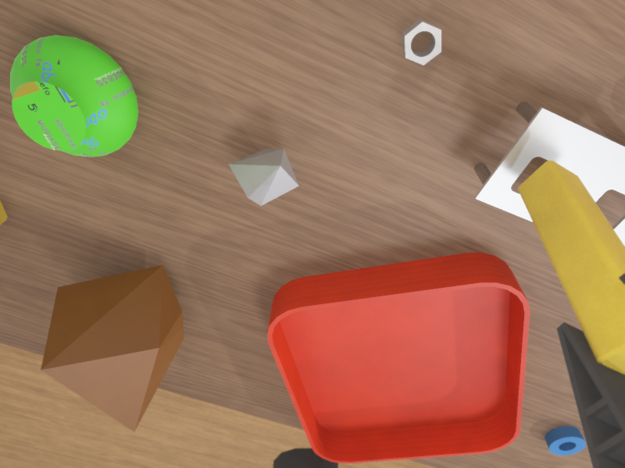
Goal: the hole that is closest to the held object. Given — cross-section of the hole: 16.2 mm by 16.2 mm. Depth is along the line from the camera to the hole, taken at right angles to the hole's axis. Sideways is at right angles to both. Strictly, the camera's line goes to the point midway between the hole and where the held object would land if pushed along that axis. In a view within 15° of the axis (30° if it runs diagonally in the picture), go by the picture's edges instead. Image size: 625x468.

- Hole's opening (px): (538, 180)
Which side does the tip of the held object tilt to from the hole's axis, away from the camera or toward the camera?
Toward
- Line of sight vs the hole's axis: 37°
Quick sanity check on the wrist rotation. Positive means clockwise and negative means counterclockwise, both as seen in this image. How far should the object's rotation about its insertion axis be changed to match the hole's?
-6°
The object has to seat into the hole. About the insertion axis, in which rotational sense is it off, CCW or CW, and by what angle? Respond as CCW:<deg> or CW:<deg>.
CW:6
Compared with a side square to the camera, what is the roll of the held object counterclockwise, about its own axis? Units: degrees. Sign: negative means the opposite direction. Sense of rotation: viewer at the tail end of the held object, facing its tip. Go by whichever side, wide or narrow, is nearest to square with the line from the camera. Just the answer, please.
22
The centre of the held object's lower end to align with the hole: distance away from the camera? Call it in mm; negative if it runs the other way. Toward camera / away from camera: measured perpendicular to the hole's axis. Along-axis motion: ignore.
3.2
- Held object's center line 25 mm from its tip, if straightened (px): (578, 219)
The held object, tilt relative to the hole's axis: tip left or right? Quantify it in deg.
7° right
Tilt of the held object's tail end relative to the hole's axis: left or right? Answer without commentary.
Left
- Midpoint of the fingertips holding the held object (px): (614, 313)
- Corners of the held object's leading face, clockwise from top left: (518, 187), (548, 160), (577, 177), (545, 203)
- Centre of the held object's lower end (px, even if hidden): (547, 182)
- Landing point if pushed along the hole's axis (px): (538, 172)
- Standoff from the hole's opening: 8.5 mm
